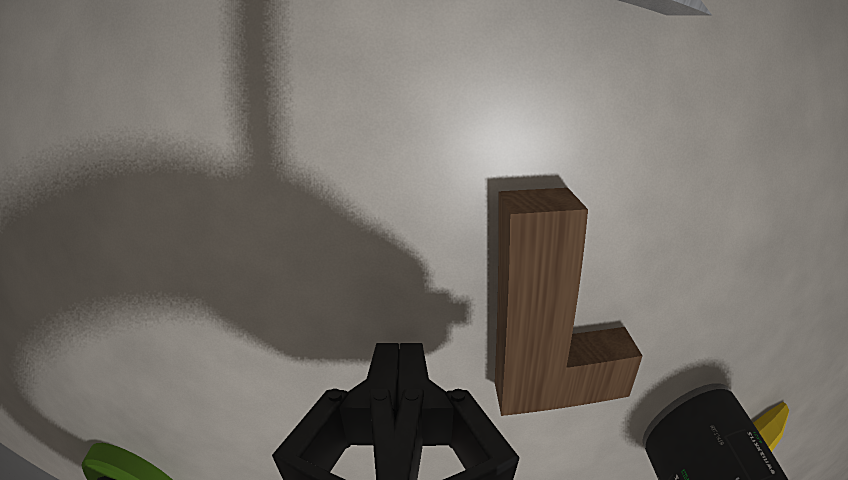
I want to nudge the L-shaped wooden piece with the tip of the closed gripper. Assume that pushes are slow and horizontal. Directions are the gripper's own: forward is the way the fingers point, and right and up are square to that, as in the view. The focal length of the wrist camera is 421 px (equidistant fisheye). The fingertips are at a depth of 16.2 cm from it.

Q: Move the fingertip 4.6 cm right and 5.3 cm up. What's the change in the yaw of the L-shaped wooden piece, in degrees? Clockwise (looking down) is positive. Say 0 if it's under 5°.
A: 19

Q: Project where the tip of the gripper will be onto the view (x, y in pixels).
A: (531, 243)

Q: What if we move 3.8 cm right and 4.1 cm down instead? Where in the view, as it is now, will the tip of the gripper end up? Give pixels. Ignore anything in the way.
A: (486, 424)

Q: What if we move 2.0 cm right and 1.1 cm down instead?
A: (450, 381)
